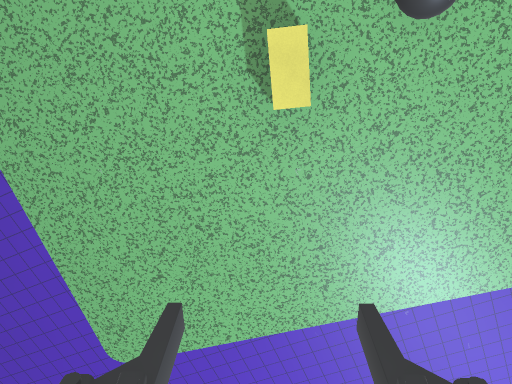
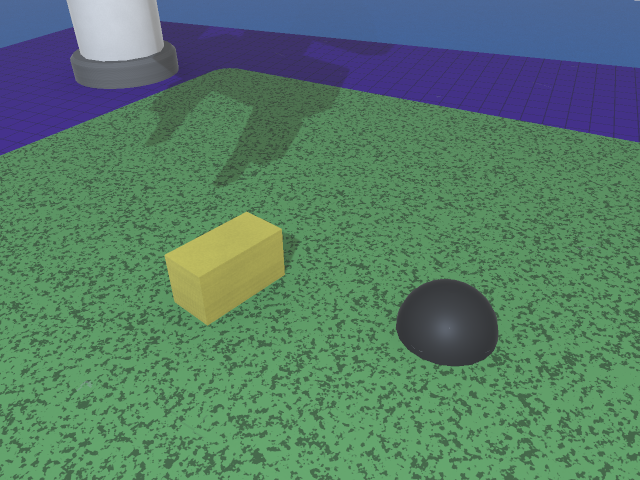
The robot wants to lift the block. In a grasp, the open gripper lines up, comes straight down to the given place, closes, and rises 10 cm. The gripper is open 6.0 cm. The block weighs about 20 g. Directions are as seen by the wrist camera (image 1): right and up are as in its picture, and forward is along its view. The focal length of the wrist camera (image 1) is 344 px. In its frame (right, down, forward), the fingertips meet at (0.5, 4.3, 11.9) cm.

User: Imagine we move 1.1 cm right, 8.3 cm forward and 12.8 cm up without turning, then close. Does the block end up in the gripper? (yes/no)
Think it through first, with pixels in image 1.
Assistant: Open fingertips: (232, 48) and (335, 45)
Their height above the table: 1.1 cm
Way in: clear.
The fingers overlap it by 1.3 cm from their tips.
Width at the pads: 2.2 cm
Once gripped, the pads press on it about 5° from head-on.
Weight: about 20 g
Center of mass: (288, 68), 1.2 cm horizontally from the middle of where it's gripped
The pads can hold that.
Answer: yes

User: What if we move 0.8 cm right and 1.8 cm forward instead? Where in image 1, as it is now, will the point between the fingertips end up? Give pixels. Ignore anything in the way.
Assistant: (288, 299)

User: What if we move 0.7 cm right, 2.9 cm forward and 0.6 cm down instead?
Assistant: (282, 304)

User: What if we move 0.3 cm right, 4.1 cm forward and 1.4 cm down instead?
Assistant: (273, 315)

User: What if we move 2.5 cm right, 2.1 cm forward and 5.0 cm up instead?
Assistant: (329, 173)

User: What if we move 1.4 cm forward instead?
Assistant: (268, 303)

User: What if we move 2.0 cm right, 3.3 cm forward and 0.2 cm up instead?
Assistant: (311, 283)

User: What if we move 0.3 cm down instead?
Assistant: (269, 324)
